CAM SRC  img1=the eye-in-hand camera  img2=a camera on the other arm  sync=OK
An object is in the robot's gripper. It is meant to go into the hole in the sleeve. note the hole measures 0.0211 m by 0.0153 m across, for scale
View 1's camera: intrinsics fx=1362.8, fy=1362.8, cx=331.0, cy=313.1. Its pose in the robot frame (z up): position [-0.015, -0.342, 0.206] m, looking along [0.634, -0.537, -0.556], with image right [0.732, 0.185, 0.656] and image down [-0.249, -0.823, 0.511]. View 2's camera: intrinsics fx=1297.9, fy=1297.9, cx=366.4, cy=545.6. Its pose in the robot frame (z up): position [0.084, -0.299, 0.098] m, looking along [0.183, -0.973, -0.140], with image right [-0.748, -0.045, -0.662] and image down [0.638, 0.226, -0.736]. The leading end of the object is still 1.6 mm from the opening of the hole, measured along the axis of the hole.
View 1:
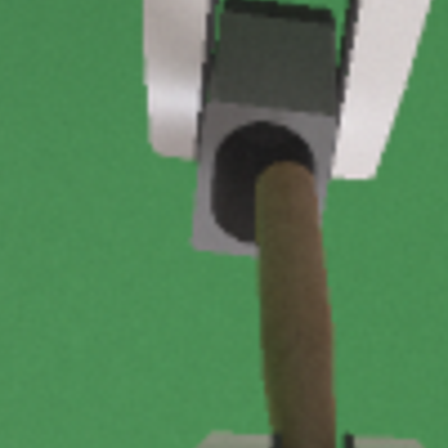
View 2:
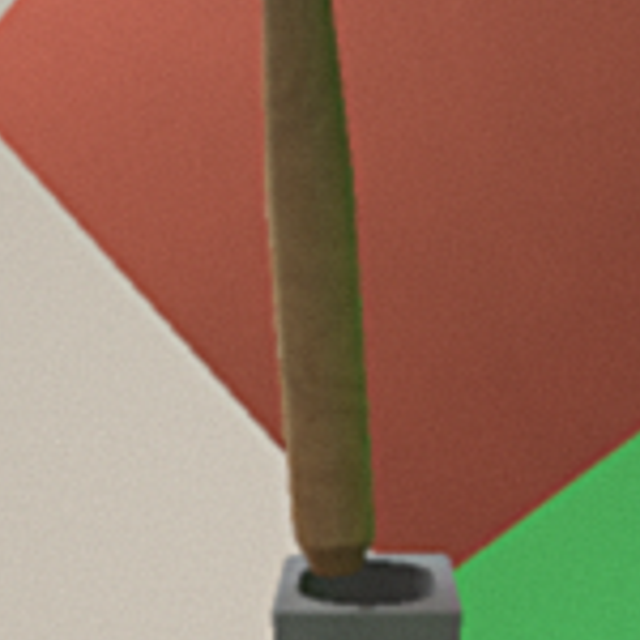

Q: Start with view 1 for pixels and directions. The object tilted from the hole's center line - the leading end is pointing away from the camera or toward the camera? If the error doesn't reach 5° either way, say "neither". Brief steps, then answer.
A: Leading end at (284, 193)
50 mm back along its center line: (300, 393)
If it were straight, that would be at (274, 392)
The difference has a component of 0.5 px away from the camera
At about 6.75 px/mm, that's 0.5 / 6.75 = 0.1 mm
Its rear end leans asin(0.1 / 50) = 0° that way
Final answer: neither
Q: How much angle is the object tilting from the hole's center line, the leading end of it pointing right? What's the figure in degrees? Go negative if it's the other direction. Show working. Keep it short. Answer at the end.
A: Leading end at (284, 193)
50 mm back along its center line: (300, 393)
If it were straight, that would be at (274, 392)
The difference has a component of 26.0 px right
At about 8.38 px/mm, that's 26.0 / 8.38 = 3.1 mm
Its rear end leans asin(3.1 / 50) = 4° that way, so its leading end points left
Final answer: -4
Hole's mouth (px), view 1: (262, 185)
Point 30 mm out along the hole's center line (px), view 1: (253, 291)
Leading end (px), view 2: (335, 567)
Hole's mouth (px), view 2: (366, 581)
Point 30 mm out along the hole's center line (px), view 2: (366, 307)
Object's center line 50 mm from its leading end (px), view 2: (302, 93)
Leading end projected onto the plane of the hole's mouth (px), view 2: (335, 581)
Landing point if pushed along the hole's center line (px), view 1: (284, 188)
